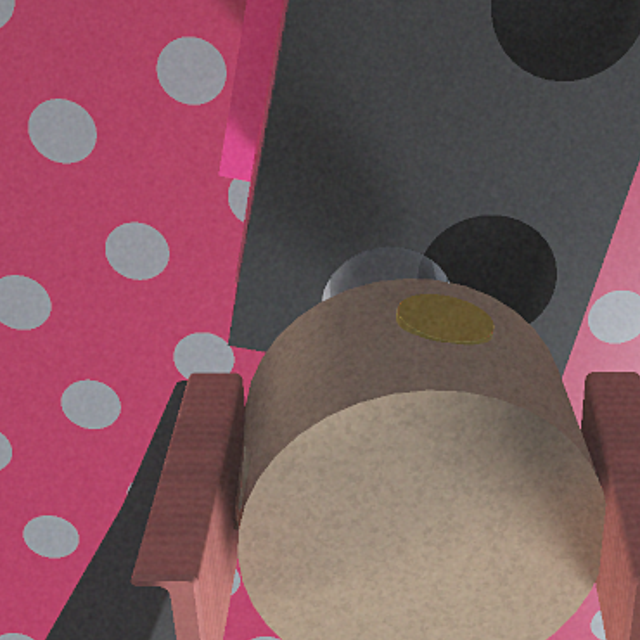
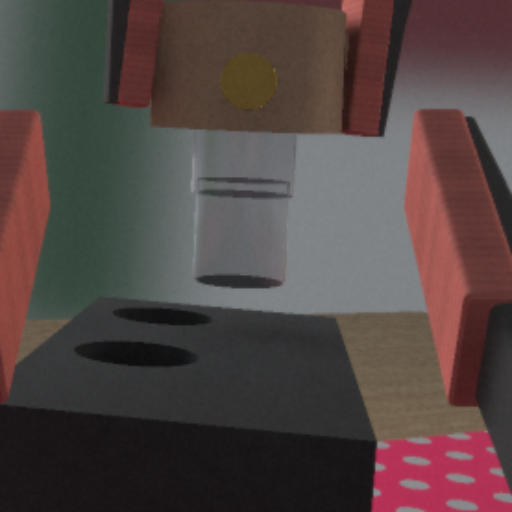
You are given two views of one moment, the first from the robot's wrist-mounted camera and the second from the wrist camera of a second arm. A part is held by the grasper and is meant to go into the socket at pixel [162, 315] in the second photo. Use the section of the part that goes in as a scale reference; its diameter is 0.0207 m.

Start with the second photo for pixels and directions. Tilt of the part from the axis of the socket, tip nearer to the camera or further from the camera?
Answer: further
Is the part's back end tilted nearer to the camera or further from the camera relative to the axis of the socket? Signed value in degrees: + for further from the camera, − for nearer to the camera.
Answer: -2
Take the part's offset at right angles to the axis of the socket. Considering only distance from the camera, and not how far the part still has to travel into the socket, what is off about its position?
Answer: It is too far from the camera
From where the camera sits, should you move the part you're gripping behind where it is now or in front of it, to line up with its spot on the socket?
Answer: In front
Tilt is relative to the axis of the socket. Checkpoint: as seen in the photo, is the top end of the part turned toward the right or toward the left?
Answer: left
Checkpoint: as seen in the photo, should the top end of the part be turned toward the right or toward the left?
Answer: right
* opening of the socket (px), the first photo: (487, 279)
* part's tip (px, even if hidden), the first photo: (387, 304)
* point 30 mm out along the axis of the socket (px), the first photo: (507, 378)
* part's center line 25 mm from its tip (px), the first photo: (400, 388)
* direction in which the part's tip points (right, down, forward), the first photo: [-0.06, -0.53, 0.85]
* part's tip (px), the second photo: (239, 281)
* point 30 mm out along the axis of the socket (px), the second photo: (173, 180)
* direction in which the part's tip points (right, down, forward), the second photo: [-0.04, 1.00, 0.02]
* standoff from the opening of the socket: 8.7 mm
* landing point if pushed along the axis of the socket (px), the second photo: (236, 320)
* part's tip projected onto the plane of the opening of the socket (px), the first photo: (385, 278)
